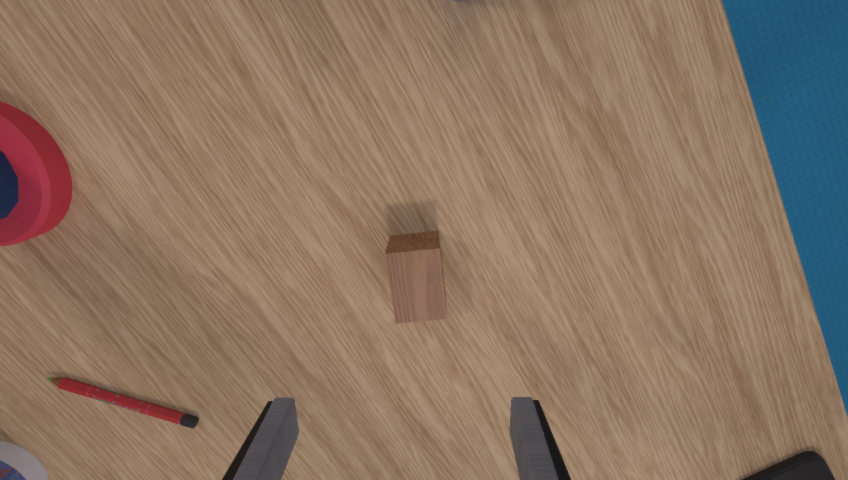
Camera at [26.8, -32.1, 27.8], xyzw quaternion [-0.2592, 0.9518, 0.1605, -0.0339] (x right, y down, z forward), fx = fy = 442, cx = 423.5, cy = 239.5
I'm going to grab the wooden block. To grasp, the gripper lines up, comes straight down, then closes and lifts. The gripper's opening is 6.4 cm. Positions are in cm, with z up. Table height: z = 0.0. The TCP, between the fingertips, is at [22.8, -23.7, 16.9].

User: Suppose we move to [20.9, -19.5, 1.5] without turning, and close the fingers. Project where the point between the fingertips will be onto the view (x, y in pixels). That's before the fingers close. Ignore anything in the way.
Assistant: [412, 309]

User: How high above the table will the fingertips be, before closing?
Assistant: 1.5 cm

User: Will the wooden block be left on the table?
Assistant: No

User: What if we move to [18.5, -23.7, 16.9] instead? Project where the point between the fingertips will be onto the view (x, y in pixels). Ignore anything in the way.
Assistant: [522, 473]

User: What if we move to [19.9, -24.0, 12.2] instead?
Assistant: [474, 359]

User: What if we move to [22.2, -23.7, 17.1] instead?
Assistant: [421, 429]

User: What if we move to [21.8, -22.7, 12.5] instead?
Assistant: [420, 367]

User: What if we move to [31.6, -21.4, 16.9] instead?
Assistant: [96, 341]

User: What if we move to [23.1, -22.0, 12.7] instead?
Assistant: [381, 367]

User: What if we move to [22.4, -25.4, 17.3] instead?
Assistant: [444, 389]
